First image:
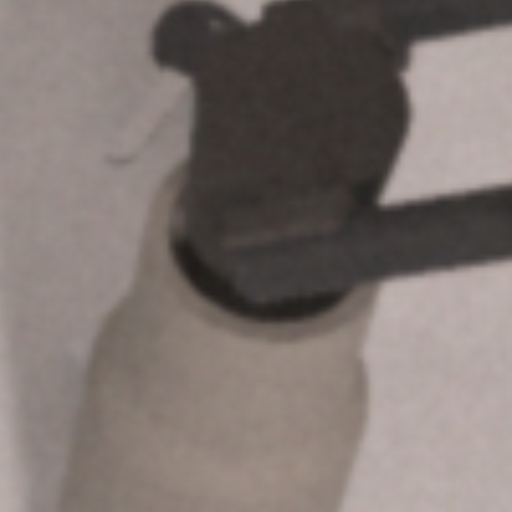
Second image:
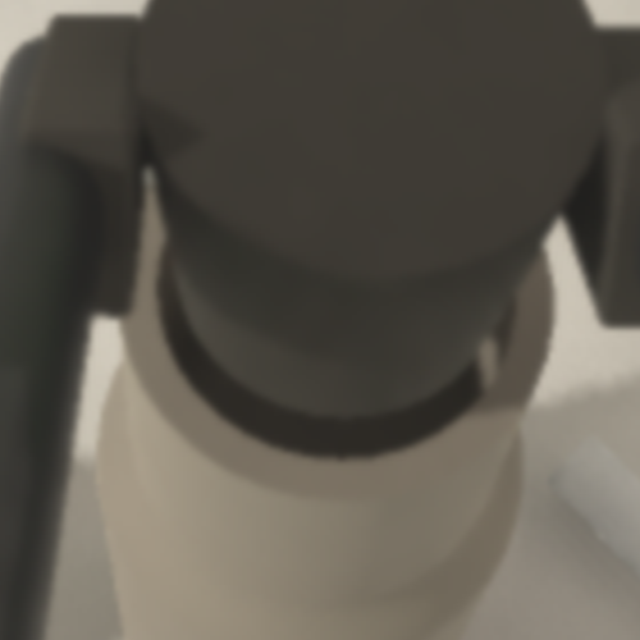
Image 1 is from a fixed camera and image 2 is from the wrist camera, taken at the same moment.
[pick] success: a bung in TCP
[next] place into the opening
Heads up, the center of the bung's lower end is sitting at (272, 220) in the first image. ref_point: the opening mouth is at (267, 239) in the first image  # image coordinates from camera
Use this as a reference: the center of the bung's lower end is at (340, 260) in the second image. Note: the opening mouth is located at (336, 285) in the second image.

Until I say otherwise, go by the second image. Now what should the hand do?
It's lined up and straight, so push it straight in.
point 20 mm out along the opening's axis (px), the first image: (286, 165)
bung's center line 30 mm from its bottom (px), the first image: (302, 107)
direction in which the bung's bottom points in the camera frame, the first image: [-0.06, 0.62, 0.78]
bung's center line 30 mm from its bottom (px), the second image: (368, 74)
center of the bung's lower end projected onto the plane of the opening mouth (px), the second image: (336, 286)
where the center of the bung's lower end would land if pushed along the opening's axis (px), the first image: (267, 239)
